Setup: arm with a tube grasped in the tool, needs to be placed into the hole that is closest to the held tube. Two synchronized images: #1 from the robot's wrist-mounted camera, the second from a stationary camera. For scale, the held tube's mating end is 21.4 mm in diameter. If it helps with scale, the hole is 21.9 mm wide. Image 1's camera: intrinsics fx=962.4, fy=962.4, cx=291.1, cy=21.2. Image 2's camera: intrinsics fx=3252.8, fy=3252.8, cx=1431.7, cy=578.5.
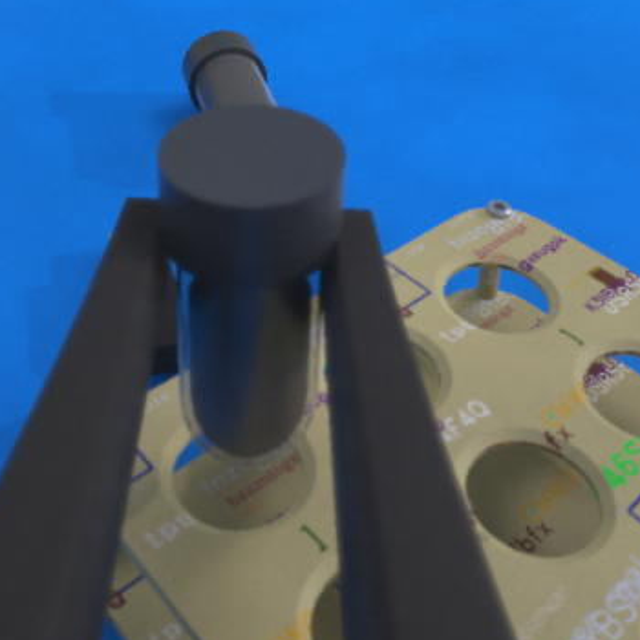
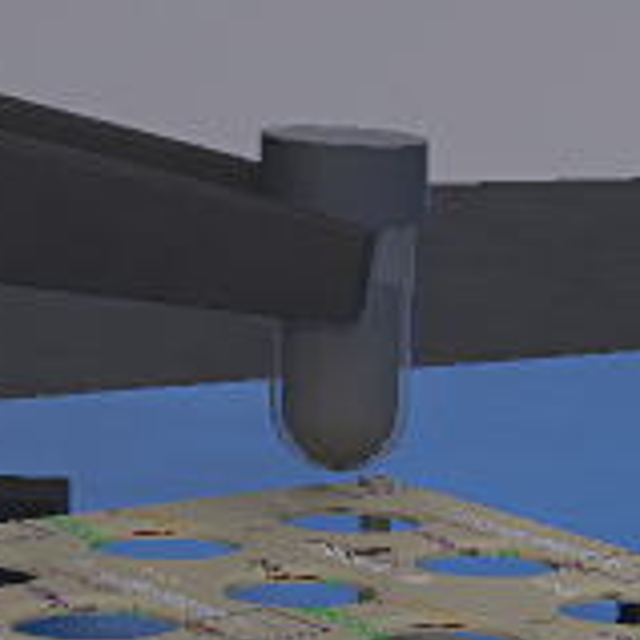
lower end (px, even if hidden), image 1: [248, 441]
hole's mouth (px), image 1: [238, 466]
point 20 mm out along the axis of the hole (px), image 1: [239, 375]
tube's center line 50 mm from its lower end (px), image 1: [251, 179]
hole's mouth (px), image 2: [350, 515]
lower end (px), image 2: [338, 469]
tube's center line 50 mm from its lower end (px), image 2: [344, 164]
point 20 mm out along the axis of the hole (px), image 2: [353, 396]
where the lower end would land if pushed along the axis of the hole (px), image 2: [337, 517]
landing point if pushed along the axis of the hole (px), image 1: [247, 476]
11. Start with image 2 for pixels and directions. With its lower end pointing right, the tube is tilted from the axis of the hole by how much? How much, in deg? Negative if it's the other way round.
0
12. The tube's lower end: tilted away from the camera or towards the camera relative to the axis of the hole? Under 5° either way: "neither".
neither
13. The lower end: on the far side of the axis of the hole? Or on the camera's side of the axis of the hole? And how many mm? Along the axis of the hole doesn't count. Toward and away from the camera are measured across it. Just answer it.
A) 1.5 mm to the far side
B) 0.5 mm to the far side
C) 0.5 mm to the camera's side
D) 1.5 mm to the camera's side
D
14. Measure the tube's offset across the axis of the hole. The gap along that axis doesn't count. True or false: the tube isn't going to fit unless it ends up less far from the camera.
False
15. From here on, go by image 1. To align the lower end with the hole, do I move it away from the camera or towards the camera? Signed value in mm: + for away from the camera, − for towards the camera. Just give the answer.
2.0
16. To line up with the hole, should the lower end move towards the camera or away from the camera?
away
